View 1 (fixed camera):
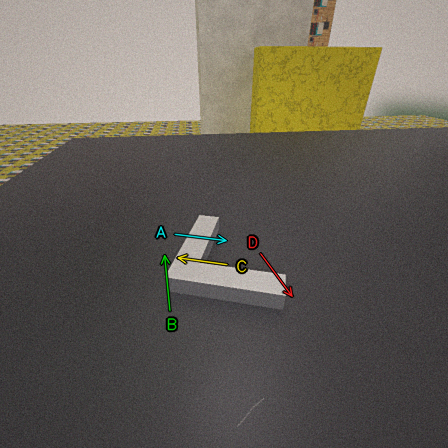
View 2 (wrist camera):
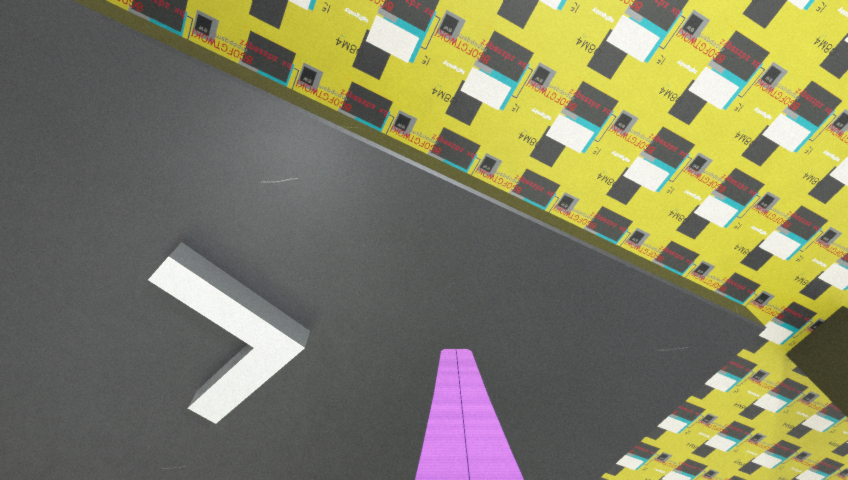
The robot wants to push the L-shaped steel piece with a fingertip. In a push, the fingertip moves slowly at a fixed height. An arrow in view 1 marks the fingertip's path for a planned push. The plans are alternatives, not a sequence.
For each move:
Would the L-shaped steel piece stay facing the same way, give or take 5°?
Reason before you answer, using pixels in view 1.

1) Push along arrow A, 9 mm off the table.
Center of mass: (212, 262)
Path: (174, 234) to (226, 240)
Looking along the push, its line passes 41 mm left of the center of mass.
Pushing on the left turns it clockwise.
Answer: No

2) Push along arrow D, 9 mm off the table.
Center of mass: (212, 262)
Path: (260, 253) to (291, 295)
Looking along the push, its line passes 55 mm left of the center of mass.
Pushing on the left turns it clockwise.
Answer: No
